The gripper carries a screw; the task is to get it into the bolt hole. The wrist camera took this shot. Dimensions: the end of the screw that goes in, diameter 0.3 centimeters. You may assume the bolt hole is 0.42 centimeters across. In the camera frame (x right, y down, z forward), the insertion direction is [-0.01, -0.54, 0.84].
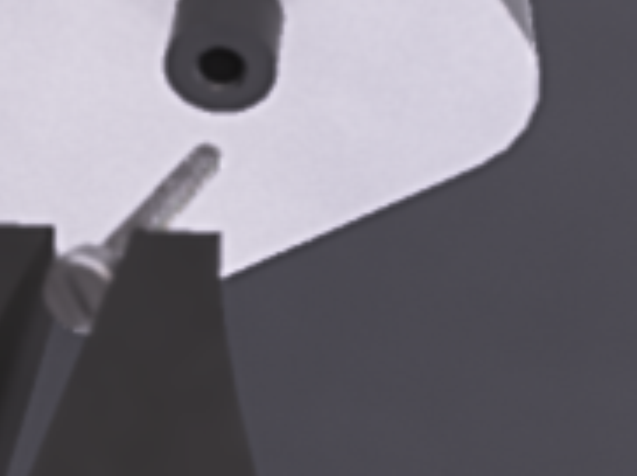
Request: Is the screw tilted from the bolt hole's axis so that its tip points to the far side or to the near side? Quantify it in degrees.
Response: far side, 16 deg
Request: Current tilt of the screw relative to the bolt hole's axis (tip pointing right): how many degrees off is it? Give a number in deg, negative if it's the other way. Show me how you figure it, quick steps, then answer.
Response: Tip at (208,157)
20 mm back along its center line: (118,253)
If it were straight, that would be at (178,330)
The difference has a component of 71.5 px left
At about 13.64 px/mm, that's 71.5 / 13.64 = 5.2 mm
Its tail end leans asin(5.2 / 20) = 15° that way, so its tip points right
Final answer: 15
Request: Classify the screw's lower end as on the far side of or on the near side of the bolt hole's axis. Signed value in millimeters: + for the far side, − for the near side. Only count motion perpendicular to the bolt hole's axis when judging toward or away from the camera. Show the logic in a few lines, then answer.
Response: Tip at (208,157), bolt hole at (220,68)
Gap along the axis ≈ 9.0 mm
Pushed straight in, it lands at (219,94)
Its miss has a component of 25.4 px to the far side
Scale that way ≈ 8.66 px/mm
Offset = 25.4 / 8.66 = 2.9 mm
Final answer: 2.9
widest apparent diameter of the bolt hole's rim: 46 px
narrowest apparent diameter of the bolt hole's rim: 37 px
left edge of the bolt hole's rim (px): (197,65)
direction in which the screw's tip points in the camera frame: [0.19, -0.23, 0.96]
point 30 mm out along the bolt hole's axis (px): (176,312)
